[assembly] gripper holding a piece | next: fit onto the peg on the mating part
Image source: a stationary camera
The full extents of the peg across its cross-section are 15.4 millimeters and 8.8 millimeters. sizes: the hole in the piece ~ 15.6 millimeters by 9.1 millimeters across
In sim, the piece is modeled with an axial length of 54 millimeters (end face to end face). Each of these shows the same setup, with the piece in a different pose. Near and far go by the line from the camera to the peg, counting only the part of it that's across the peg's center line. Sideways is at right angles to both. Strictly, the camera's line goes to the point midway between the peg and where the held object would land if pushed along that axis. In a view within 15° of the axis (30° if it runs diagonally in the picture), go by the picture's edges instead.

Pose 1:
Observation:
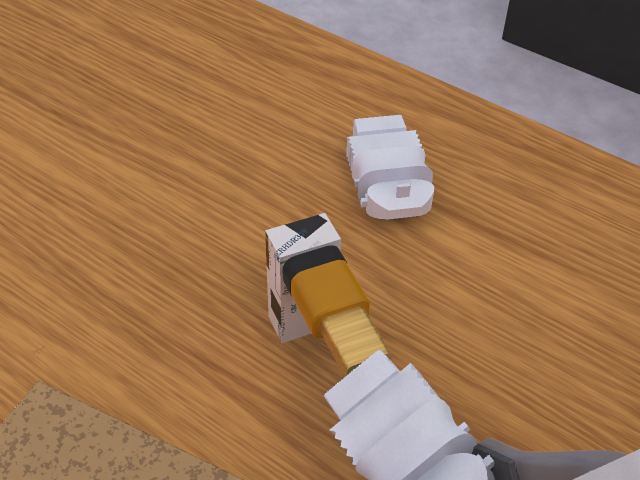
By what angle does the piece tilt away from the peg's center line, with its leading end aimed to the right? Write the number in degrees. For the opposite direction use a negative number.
-7.1

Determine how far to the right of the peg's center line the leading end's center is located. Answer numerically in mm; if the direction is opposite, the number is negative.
-4.4

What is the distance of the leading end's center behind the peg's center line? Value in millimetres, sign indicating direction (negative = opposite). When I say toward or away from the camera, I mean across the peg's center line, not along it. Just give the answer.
-1.6

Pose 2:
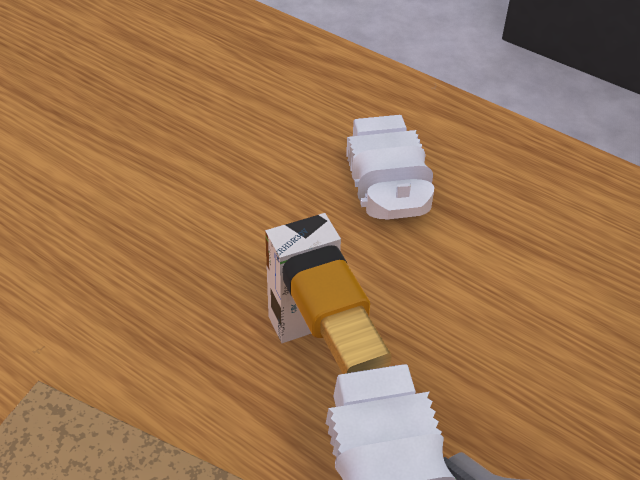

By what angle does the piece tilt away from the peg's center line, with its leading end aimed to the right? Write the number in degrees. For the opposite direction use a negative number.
13.3

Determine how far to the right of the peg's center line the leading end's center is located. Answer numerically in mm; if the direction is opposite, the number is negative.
-1.7

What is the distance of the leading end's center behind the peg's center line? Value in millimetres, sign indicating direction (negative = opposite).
1.2

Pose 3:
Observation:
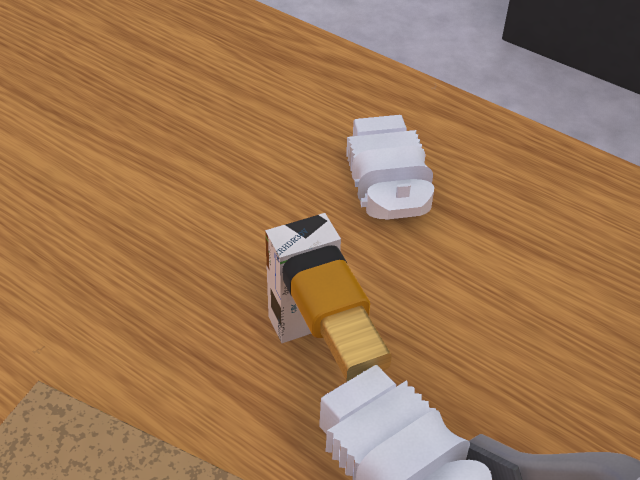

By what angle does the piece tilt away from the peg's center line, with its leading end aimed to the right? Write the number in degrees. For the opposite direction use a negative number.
-13.8

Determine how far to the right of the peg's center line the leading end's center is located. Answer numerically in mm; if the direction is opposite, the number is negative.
-10.0

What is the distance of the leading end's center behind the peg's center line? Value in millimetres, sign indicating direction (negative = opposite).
3.2

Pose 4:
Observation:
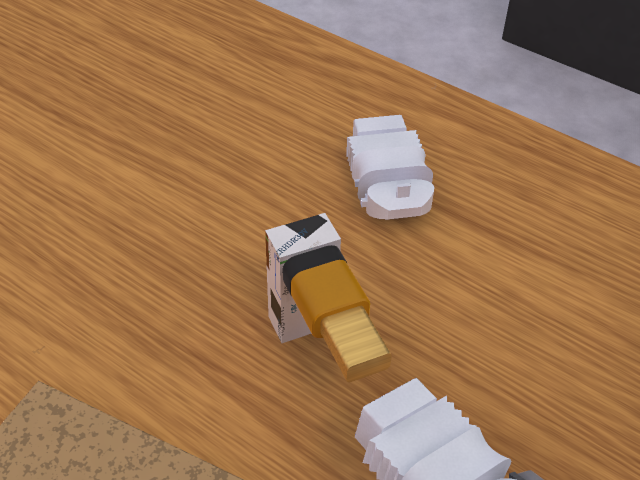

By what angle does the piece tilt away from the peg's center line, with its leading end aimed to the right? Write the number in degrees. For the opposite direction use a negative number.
-12.8

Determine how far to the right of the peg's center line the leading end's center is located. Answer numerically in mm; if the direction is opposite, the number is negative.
-1.6

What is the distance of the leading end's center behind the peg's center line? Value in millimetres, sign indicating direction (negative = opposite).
4.8

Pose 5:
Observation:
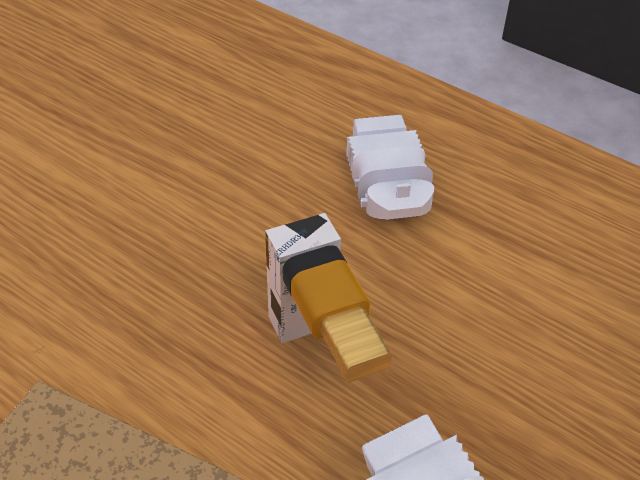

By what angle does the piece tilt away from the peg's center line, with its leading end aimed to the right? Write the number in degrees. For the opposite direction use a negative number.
0.0

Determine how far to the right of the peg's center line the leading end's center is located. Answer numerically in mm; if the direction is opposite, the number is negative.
-3.5

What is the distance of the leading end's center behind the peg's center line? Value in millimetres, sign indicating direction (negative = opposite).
8.6

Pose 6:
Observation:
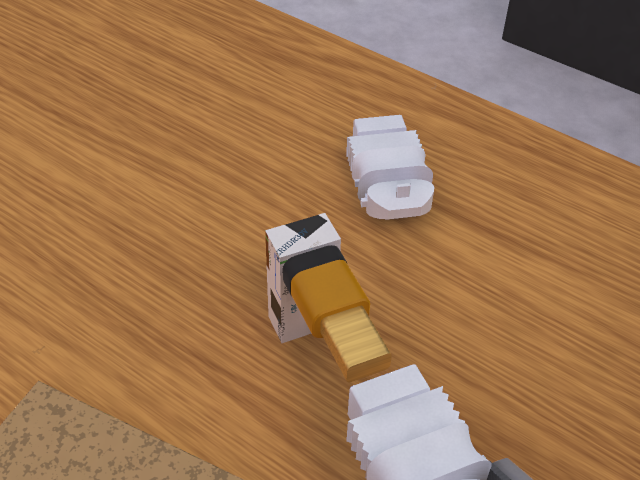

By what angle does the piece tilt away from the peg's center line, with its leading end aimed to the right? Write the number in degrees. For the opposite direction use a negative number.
0.0

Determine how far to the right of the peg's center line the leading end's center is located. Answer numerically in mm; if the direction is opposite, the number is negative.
0.0

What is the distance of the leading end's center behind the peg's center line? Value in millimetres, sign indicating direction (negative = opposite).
0.0

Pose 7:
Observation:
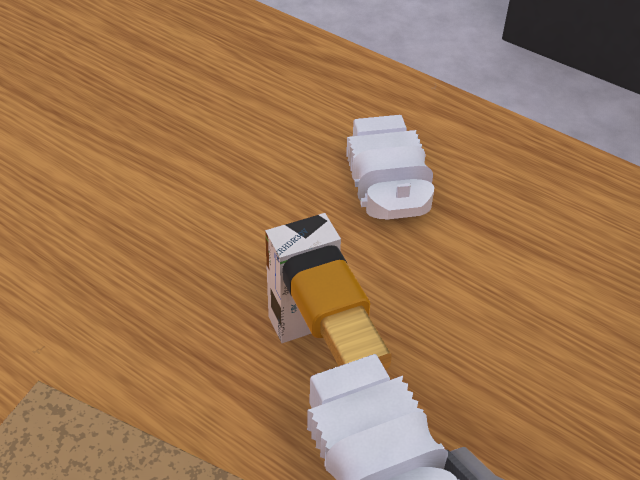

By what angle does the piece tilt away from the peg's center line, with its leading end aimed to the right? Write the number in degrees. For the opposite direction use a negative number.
0.2

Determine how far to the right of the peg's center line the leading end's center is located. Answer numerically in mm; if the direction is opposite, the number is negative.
-8.9

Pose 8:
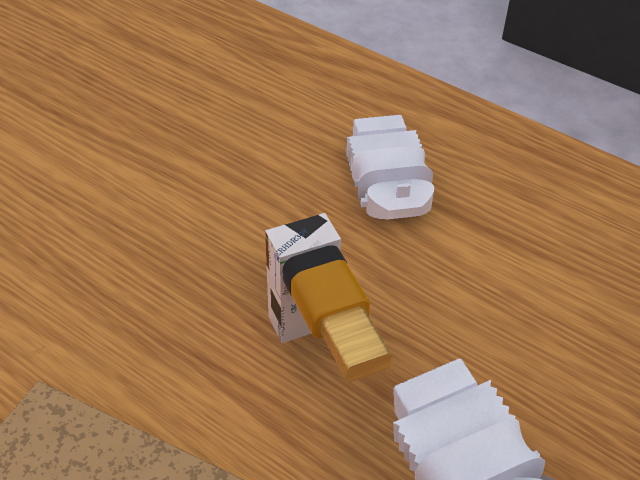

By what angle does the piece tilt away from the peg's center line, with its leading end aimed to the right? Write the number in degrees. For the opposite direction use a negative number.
0.2

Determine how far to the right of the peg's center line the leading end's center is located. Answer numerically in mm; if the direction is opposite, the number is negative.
12.6

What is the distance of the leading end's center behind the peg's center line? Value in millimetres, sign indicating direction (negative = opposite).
-4.1
